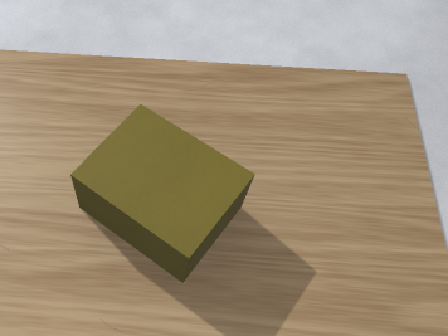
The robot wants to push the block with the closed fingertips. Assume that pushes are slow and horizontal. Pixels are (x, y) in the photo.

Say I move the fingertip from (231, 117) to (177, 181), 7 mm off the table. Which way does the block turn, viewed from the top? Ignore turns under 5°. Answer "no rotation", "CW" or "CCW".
no rotation
